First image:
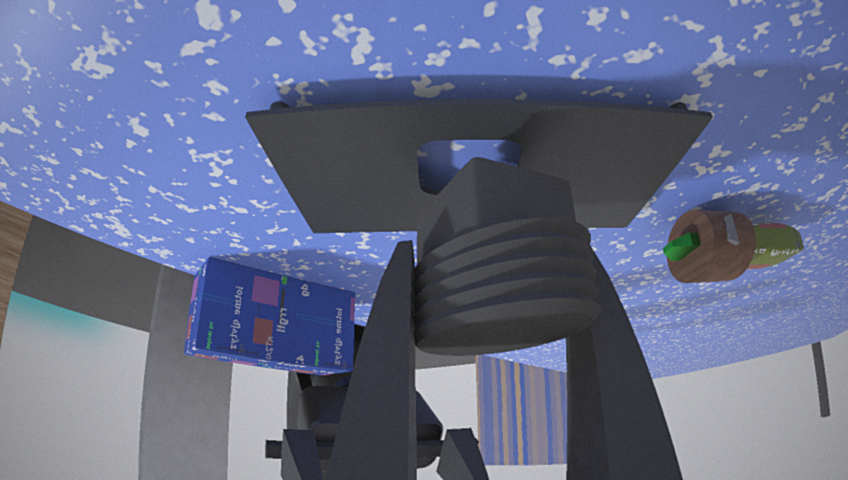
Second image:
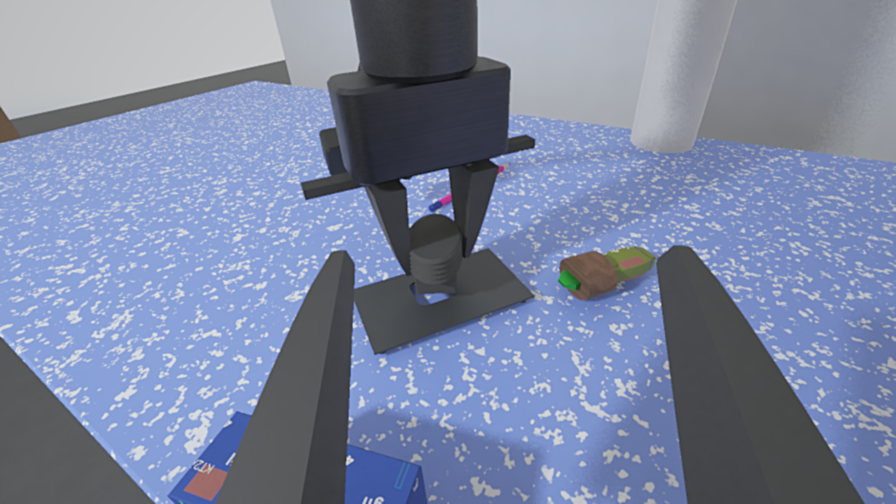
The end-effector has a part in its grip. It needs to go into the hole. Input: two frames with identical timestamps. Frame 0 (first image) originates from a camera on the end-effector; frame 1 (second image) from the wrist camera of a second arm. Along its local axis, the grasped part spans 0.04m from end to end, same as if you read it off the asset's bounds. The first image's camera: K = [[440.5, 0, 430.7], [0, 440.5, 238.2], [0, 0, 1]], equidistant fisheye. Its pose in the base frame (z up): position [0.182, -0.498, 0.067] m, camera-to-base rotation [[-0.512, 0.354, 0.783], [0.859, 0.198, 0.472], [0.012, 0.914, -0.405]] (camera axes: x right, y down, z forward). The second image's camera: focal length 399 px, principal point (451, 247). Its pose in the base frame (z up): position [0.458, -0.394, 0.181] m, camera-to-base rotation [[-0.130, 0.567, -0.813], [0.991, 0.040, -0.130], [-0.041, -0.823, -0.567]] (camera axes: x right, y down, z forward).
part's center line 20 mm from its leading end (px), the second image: (435, 260)
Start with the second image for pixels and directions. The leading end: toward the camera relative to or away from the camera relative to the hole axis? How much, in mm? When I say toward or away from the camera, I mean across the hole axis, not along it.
1.5 mm away
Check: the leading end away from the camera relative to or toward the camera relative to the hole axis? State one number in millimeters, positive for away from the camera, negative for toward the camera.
1.5
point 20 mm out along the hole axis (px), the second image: (429, 265)
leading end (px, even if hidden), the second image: (437, 284)
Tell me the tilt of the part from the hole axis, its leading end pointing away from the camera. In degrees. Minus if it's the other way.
1
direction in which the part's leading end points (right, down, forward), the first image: [-0.01, -0.92, 0.40]
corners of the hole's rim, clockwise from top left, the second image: (407, 284), (441, 273), (456, 294), (420, 307)
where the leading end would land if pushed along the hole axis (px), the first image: (486, 169)
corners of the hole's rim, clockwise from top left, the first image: (415, 141), (525, 140), (511, 194), (420, 195)
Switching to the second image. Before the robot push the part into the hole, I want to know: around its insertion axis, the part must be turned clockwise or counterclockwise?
Counterclockwise
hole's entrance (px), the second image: (431, 289)
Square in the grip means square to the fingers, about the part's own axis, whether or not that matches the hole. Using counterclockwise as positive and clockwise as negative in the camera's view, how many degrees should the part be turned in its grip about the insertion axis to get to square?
+24°
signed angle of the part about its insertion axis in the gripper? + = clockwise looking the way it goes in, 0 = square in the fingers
+24°
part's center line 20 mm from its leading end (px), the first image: (492, 254)
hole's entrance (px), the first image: (468, 169)
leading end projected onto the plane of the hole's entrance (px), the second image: (437, 287)
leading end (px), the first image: (487, 179)
